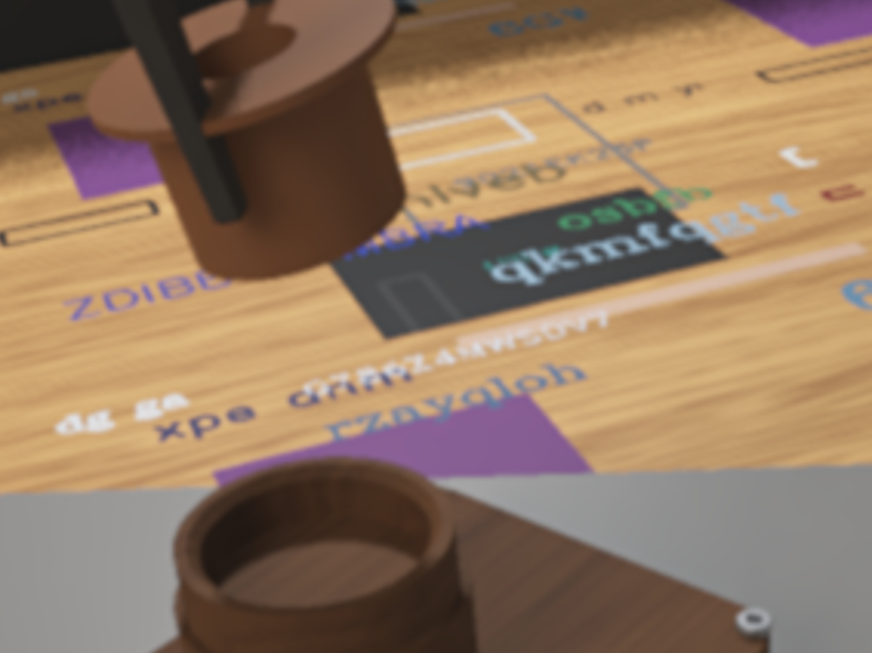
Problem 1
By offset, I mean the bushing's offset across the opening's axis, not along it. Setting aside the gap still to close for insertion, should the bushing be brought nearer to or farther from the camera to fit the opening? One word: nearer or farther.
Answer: nearer

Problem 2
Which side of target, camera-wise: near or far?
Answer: Far.

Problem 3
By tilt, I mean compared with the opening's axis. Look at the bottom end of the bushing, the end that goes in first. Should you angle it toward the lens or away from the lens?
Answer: toward

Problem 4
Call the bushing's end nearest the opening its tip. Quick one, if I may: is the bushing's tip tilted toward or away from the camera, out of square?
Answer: Away

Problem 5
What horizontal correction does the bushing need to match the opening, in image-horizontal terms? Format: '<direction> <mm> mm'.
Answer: left 5.7 mm

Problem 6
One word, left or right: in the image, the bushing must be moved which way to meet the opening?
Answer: left

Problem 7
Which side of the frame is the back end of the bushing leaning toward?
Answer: Left
